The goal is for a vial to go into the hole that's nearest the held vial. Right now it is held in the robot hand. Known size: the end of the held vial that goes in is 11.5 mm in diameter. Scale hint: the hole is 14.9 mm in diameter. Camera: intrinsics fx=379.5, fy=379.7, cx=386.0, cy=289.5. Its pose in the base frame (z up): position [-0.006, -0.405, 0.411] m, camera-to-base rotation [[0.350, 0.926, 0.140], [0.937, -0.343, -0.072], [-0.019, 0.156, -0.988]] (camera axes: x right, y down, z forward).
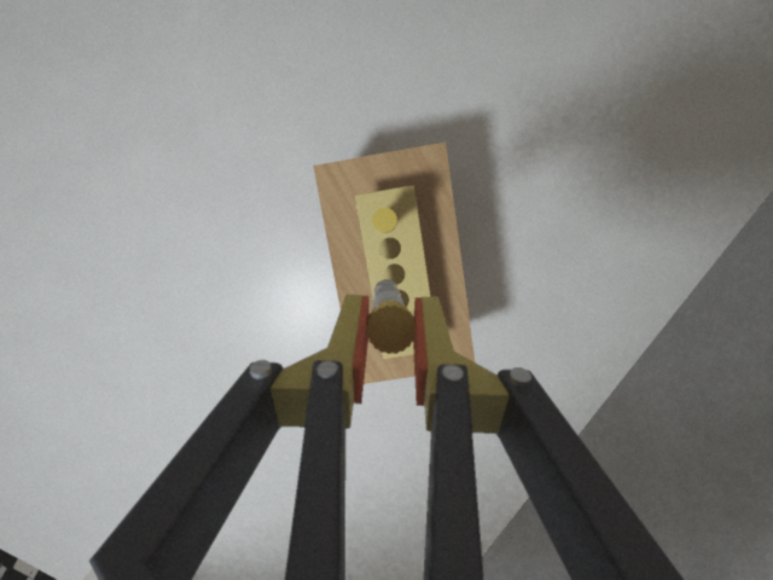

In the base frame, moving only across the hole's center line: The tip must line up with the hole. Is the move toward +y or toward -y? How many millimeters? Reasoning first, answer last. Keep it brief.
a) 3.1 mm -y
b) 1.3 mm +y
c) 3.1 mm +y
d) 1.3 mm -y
Move to the right ≈ 4.0 mm, along [0.35, 0.94, 0.00]
Move toward the bottom of the picture ≈ 1.9 mm, along [0.94, -0.35, 0.00]
y: 4.0 × 0.94 + 1.9 × -0.35 = 3.1 mm
Final answer: c

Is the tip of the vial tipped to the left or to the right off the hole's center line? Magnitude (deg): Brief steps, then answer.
Tip at [386, 291]
50 mm back along its center line: [389, 315]
If it were straight, that would be at [383, 315]
The difference has a component of 6.3 px to the right
At about 3.02 px/mm, that's 6.3 / 3.02 = 2.1 mm
Its rear end leans asin(2.1 / 50) = 2° that way, so its tip points to the left
Final answer: 2 degrees left

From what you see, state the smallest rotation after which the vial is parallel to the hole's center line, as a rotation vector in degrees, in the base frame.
[2, -1, 0]

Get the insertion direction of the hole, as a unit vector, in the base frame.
[0.00, 0.00, -1.00]

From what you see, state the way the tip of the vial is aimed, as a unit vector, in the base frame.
[-0.01, -0.04, -1.00]

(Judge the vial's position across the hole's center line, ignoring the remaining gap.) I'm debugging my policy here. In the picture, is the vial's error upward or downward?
Upward

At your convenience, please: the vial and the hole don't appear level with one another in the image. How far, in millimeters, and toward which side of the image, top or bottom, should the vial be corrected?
Toward the bottom, 1.9 mm

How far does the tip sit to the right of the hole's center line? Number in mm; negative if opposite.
-4.0
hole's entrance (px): [394, 274]
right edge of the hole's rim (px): [405, 274]
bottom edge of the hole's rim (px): [394, 285]
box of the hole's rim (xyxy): [383, 263, 405, 285]
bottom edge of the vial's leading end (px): [386, 302]
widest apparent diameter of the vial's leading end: 22 px
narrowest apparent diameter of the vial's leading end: 22 px
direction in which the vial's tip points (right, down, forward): [-0.02, -0.16, 0.99]
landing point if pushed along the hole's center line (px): [388, 271]
